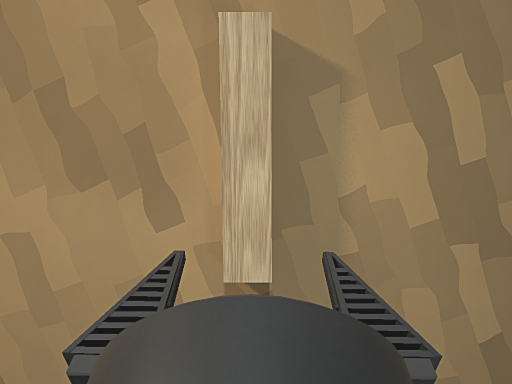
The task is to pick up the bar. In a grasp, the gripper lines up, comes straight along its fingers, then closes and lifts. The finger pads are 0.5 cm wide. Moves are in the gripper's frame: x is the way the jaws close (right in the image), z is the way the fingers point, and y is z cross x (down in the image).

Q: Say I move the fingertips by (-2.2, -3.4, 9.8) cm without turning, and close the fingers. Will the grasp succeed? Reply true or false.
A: false

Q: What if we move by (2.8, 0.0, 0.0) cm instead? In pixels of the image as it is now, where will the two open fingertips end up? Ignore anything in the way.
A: (253, 255) and (390, 256)

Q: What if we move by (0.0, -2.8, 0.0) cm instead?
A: (177, 196) and (330, 198)
